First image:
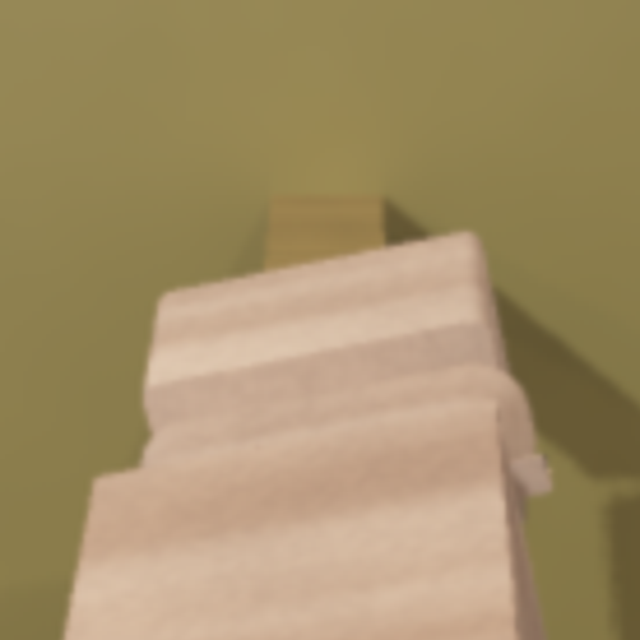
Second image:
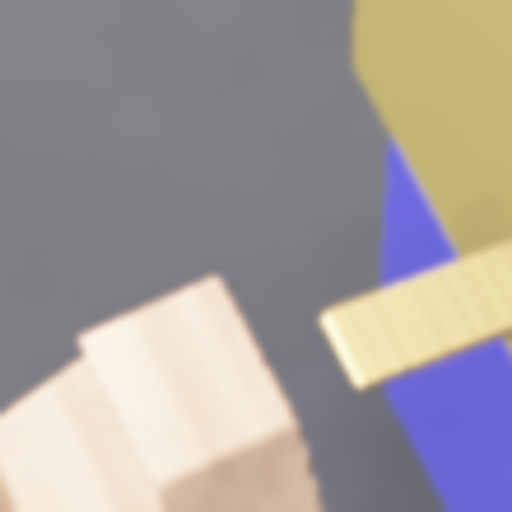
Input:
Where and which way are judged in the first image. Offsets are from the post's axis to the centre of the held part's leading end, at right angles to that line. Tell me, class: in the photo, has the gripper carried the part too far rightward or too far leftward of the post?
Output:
It has carried it too far rightward.

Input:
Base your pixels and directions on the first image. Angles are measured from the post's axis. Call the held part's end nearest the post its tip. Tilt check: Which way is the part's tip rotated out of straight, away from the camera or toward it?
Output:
The tip is rotated 8° toward the camera.

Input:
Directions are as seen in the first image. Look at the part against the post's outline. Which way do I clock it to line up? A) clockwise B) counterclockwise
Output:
A

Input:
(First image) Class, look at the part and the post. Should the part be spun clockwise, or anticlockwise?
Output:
clockwise

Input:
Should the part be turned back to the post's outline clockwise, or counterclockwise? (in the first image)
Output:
clockwise
